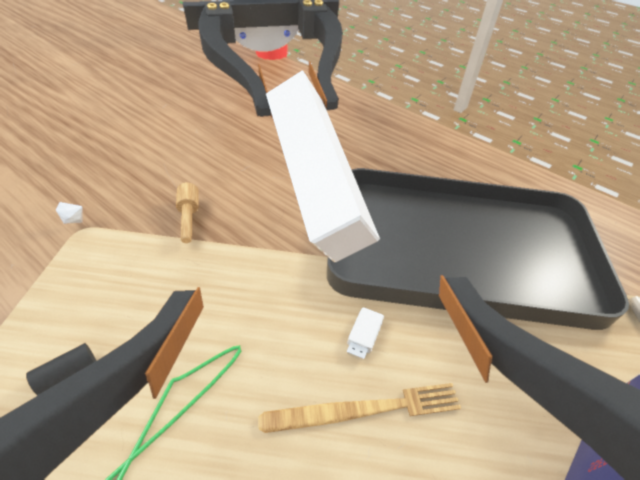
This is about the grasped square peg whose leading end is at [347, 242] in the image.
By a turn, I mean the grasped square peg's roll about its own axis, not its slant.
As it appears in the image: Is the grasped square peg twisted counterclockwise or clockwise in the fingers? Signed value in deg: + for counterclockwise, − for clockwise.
31
